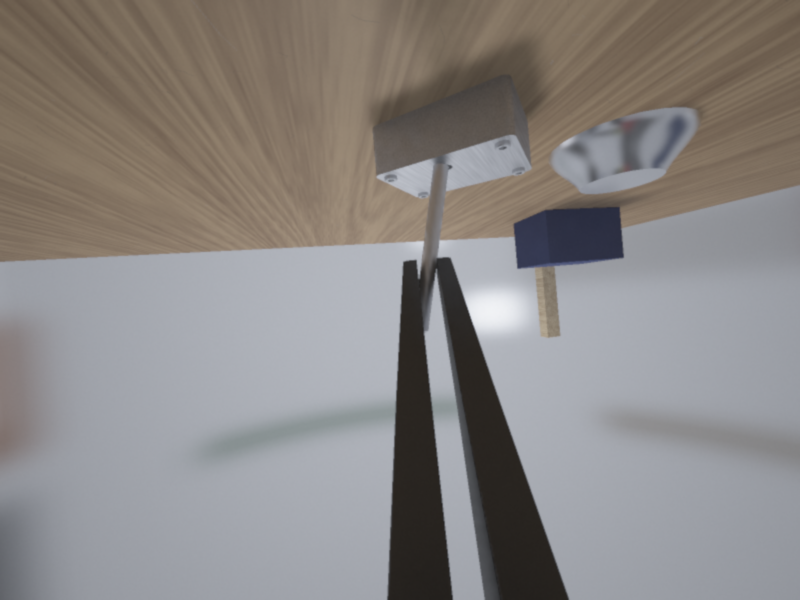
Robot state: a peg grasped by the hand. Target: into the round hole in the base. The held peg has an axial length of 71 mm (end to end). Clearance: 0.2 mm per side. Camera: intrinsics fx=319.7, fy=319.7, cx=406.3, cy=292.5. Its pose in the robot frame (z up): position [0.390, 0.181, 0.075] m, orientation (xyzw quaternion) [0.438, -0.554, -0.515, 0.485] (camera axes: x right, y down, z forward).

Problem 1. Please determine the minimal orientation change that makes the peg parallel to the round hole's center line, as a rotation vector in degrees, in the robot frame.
[12, -2, 0]
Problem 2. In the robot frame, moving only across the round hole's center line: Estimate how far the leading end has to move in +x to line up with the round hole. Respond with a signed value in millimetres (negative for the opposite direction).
-6.1
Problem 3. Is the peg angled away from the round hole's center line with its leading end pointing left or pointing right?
right
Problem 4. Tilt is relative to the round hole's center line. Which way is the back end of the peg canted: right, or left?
It's canted left.
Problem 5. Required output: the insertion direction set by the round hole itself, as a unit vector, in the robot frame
[0.00, 0.00, -1.00]
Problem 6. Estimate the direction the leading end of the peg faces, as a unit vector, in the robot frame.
[-0.04, -0.21, -0.98]
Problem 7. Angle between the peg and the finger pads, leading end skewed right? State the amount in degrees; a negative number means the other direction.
12
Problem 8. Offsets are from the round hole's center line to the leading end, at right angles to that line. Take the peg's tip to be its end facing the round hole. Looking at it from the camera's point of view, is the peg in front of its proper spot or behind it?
front
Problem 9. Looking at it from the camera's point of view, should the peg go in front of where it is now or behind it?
behind
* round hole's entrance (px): (444, 167)
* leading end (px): (441, 164)
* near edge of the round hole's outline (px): (444, 164)
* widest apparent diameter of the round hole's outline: 16 px
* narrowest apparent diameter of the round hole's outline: 6 px
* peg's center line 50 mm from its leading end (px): (426, 282)
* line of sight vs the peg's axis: 67°
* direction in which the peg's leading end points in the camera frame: [0.12, -0.99, 0.01]
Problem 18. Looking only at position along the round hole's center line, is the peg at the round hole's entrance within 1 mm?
yes
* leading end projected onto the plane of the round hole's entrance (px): (441, 162)
